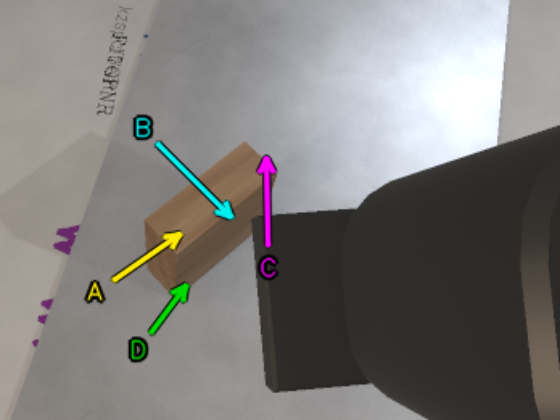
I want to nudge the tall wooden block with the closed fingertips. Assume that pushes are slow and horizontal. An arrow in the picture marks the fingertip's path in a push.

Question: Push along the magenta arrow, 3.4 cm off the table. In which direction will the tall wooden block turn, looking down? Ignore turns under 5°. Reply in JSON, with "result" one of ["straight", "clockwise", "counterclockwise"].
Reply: {"result": "counterclockwise"}

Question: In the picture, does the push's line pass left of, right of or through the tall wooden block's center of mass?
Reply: Right of it

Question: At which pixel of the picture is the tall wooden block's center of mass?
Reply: (208, 224)

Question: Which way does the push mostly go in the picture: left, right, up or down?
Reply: up

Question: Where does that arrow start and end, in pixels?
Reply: From (268, 244) to (266, 158)
